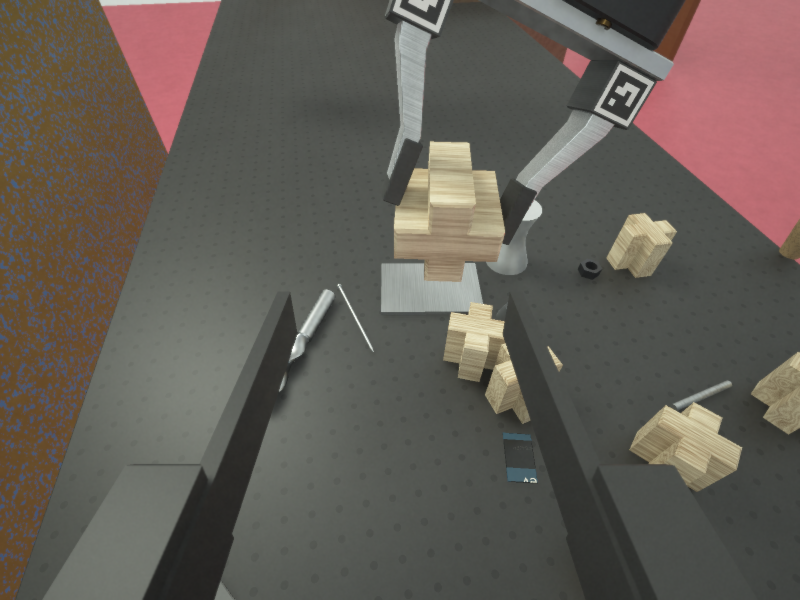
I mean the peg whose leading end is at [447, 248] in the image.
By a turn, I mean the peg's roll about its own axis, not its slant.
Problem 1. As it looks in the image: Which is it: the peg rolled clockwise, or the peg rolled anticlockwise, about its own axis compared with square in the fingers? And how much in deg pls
22.0° anticlockwise
